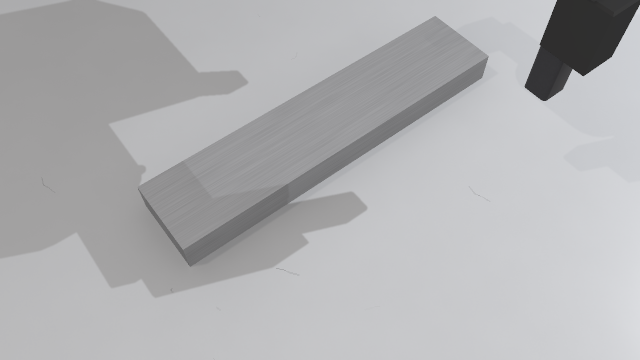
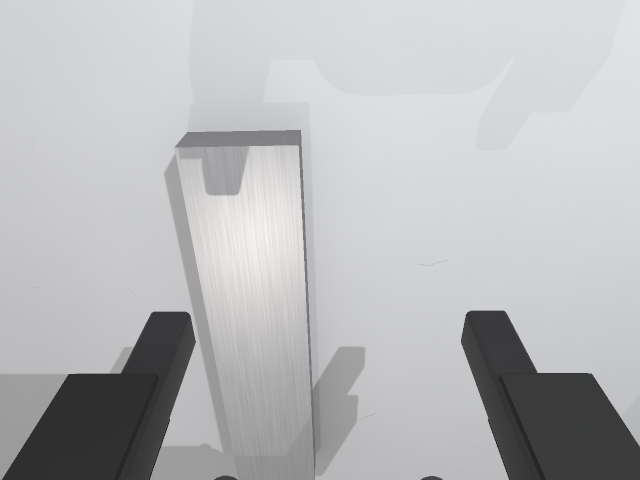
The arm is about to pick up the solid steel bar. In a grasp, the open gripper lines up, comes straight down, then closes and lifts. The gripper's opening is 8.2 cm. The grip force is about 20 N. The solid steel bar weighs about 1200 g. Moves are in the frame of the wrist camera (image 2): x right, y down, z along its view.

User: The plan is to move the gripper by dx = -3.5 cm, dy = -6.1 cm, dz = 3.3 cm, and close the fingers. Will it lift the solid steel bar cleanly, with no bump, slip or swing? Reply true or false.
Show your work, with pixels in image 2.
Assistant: Open fingertips: (124, 151) and (341, 149)
Their height above the table: 0.7 cm
Way in: clear.
The fingers overlap it by 1.0 cm from their tips.
Width at the pads: 4.3 cm
Once gripped, the pads press on it head-on.
Weight: about 1200 g
Center of mass: (263, 342), 9.7 cm horizontally from the middle of where it's gripped
That's more twist than the pads can resist.
Answer: false

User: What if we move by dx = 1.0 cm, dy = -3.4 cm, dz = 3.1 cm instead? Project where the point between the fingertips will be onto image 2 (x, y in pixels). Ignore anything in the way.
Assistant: (354, 219)

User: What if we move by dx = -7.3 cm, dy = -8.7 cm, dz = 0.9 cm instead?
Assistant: (101, 54)

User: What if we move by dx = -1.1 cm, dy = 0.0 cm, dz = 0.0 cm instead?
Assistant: (292, 328)

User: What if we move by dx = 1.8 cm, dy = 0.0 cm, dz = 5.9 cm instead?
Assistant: (367, 301)

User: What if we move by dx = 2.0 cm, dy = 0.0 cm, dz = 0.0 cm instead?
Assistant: (392, 329)

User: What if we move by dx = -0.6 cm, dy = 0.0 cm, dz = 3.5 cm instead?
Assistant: (311, 310)

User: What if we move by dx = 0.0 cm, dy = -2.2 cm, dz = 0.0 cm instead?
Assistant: (327, 256)
